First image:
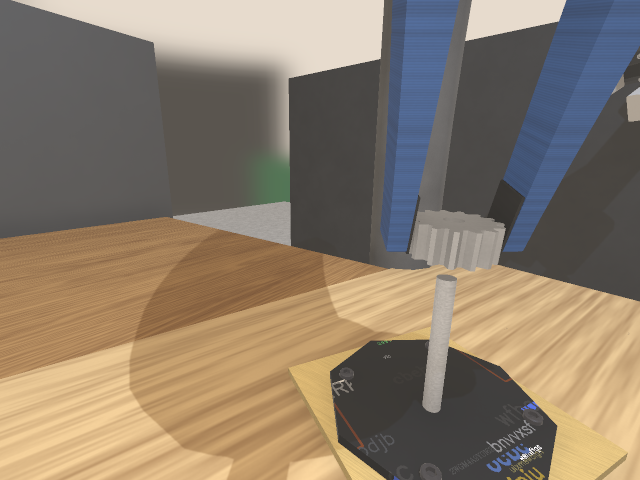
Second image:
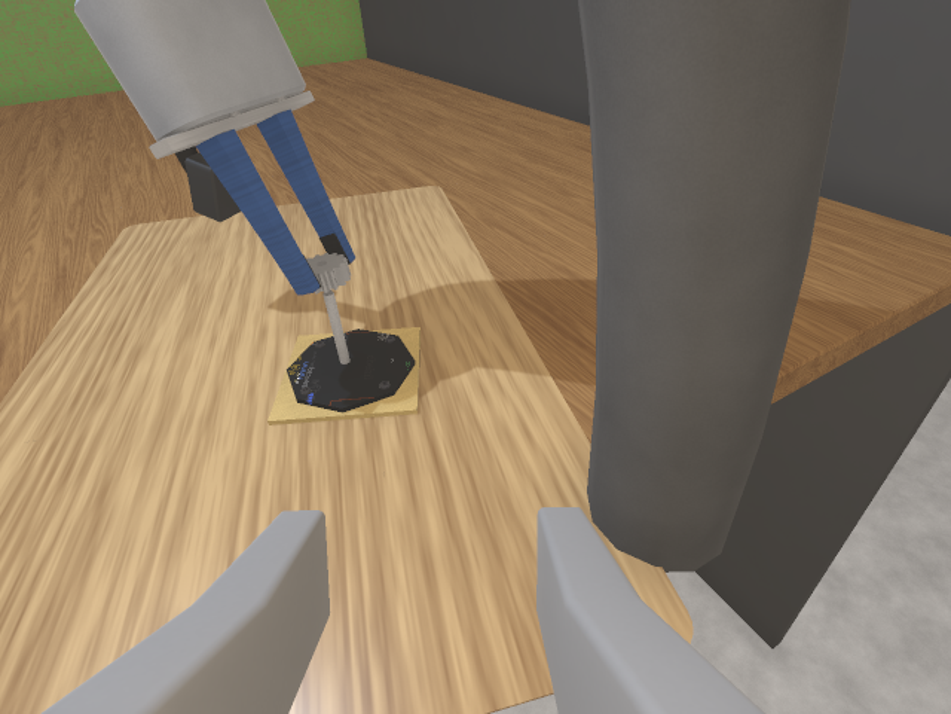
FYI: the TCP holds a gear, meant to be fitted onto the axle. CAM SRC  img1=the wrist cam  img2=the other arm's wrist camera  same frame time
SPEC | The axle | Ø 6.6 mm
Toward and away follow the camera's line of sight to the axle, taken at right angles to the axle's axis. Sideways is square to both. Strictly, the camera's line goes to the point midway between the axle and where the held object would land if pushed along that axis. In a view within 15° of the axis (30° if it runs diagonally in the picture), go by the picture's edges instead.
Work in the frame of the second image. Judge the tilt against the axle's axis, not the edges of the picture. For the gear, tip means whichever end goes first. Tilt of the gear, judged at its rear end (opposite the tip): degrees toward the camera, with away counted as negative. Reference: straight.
-2°

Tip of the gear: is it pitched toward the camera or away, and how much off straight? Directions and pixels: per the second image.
Toward, 2°

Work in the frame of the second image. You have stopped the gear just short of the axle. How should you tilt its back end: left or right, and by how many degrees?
Right, 4°

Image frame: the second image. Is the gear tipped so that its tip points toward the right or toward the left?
Its tip points toward the right.

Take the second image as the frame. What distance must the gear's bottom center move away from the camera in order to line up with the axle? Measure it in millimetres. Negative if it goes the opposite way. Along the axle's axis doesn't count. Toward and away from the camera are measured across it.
0.8

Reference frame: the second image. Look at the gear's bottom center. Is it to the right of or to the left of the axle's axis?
Right

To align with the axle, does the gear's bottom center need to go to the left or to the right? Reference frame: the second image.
Left
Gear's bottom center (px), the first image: (448, 253)
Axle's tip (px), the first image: (446, 277)
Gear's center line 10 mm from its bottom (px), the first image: (453, 225)
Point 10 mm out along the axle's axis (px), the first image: (450, 249)
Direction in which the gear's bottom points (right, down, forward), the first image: [-0.02, 0.95, 0.32]
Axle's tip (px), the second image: (328, 293)
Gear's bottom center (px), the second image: (326, 281)
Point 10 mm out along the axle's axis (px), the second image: (324, 278)
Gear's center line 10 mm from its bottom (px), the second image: (322, 266)
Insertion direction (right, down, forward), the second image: [0.05, 0.80, 0.60]
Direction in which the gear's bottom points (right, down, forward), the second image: [0.12, 0.80, 0.59]
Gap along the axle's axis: 8.5 mm
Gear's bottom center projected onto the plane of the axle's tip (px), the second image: (329, 293)
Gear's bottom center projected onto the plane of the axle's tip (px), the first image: (445, 276)
